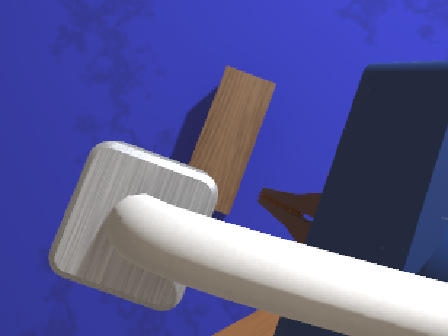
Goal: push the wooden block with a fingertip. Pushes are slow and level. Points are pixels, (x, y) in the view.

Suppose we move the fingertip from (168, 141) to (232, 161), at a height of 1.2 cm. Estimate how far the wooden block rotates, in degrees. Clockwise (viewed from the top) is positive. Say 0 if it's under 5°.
-46
